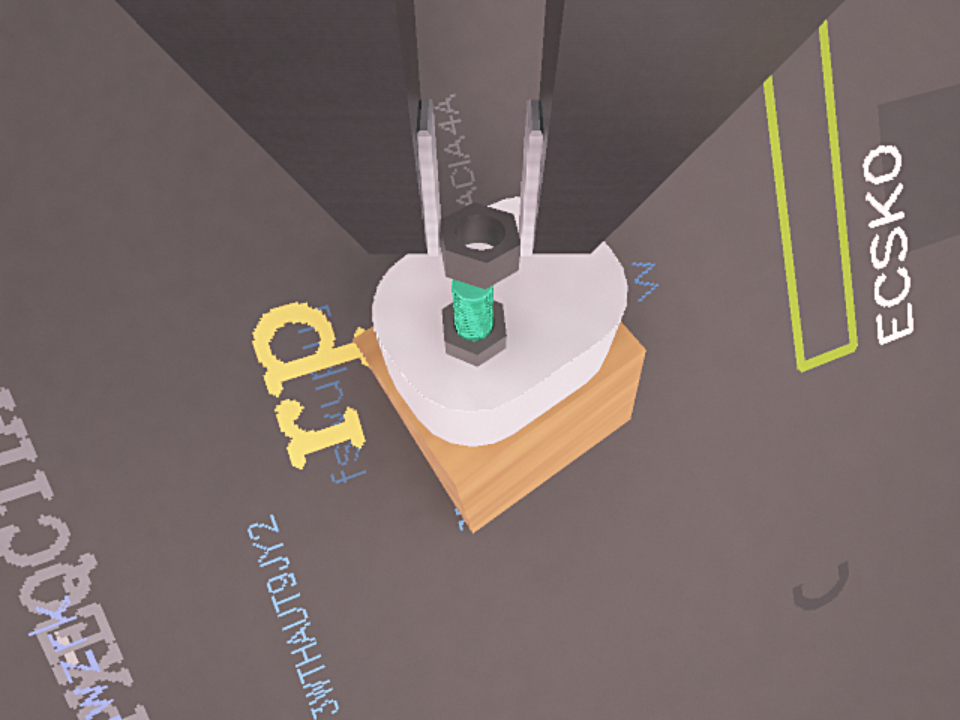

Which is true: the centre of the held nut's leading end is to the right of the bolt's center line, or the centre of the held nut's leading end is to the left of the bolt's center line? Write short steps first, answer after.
Leading end at x=478, y=260, bolt at x=472, y=281
Gap along the axis ≈ 4.6 mm
Pushed straight on, it lands at x=479, y=277
Its miss has a component of 6.9 px right
Scale that way ≈ 7.24 px/mm
Offset = 6.9 / 7.24 = 1.0 mm
=> right
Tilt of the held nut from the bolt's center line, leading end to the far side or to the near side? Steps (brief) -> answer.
If it were straight, the held nut would be seen about 31° from end-on
It's seen about 44° from end-on
Its tail end leans 44 - 31 = 13° to the far side, so its leading end points to the near side
=> near side
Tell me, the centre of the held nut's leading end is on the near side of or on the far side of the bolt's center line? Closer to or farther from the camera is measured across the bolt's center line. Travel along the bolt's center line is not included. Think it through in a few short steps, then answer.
Leading end at x=478, y=260, bolt at x=472, y=281
Gap along the axis ≈ 4.6 mm
Pushed straight on, it lands at x=479, y=277
Its miss has a component of 4.3 px to the far side
Scale that way ≈ 6.35 px/mm
Offset = 4.3 / 6.35 = 0.7 mm
=> far side
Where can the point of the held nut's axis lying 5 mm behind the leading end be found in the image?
x=480, y=232
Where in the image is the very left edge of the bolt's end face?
x=451, y=282
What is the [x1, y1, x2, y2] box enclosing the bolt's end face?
[451, 263, 493, 300]
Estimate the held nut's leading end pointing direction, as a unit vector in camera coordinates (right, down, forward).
[-0.04, 0.59, 0.81]
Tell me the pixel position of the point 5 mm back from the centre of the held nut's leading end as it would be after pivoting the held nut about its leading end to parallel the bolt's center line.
x=478, y=239
